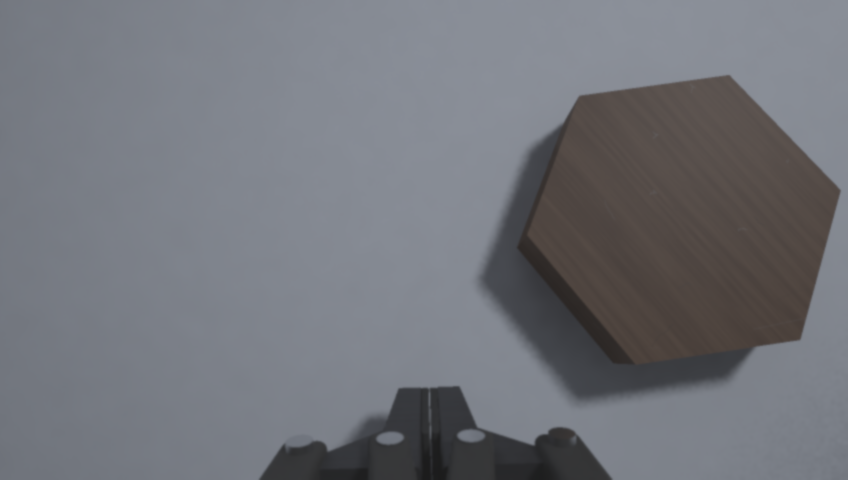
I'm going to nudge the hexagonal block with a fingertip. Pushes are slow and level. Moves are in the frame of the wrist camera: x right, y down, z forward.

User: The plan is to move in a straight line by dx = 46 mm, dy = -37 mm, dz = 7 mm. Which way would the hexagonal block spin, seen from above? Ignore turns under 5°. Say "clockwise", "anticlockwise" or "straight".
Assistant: straight

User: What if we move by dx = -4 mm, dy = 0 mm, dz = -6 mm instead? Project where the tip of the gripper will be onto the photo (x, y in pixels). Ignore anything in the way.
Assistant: (409, 432)
